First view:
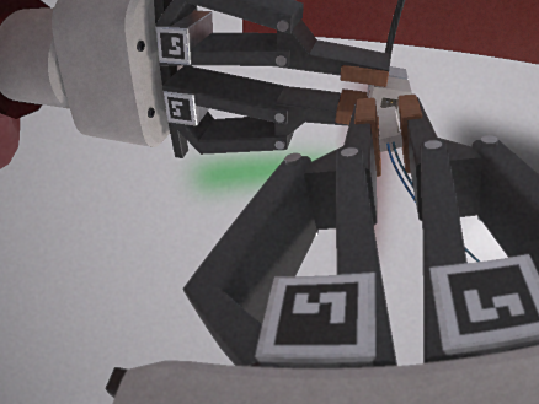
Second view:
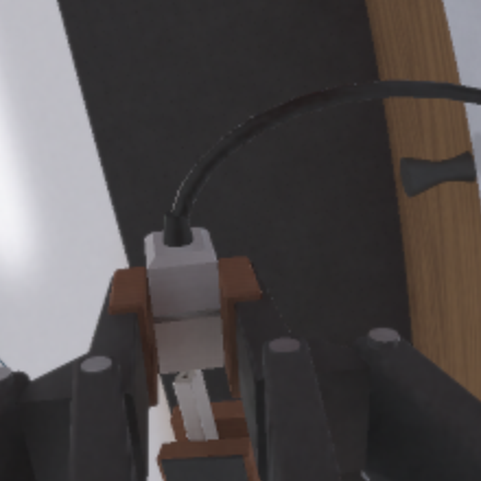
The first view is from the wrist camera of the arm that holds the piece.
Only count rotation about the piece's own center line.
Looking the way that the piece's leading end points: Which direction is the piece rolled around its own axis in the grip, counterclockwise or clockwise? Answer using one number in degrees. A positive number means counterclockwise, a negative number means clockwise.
9

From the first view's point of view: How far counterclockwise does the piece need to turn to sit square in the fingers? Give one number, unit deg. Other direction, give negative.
-9
